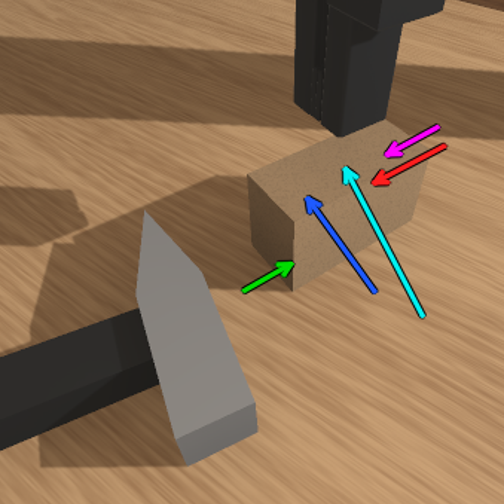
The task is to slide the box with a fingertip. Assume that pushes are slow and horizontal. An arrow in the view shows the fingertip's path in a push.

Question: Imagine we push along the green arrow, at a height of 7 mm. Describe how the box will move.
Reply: It slides along with almost no turn.
